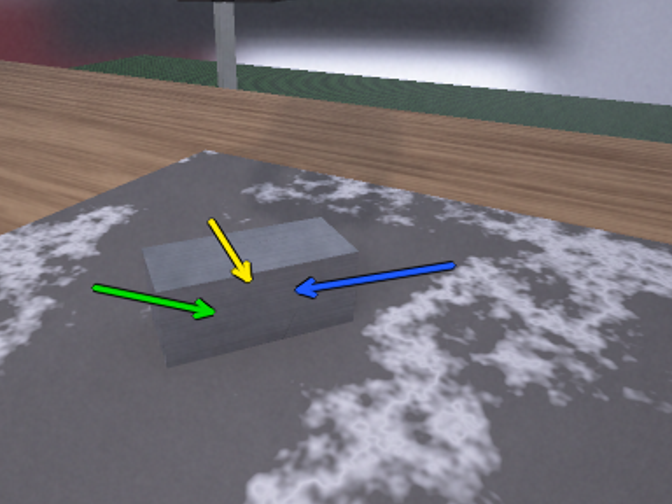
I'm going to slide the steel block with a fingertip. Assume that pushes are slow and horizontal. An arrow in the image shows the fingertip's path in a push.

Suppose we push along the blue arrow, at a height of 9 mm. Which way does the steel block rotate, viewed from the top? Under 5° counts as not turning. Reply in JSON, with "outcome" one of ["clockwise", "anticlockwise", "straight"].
{"outcome": "straight"}
